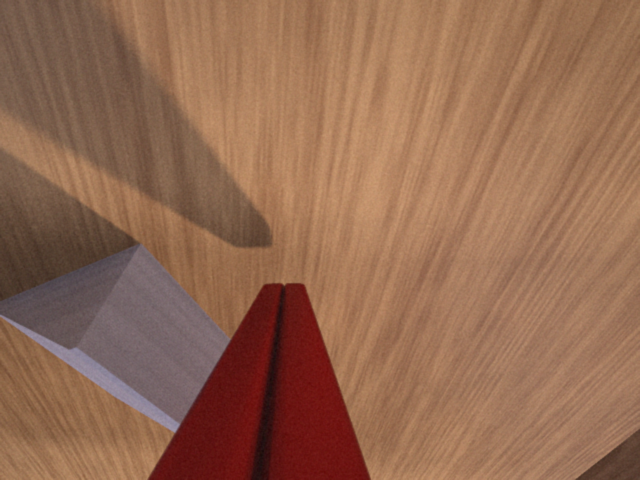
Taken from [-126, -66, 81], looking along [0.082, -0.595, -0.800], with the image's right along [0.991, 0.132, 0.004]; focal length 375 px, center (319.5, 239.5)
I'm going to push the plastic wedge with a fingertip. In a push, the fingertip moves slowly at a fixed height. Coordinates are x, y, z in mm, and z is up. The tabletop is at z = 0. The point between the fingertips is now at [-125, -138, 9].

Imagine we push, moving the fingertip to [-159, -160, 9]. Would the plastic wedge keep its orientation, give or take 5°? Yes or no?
Yes

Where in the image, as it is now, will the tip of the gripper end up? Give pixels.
[165, 332]

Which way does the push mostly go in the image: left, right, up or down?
left

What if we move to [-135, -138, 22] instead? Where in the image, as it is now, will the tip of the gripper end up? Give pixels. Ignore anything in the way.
[241, 322]
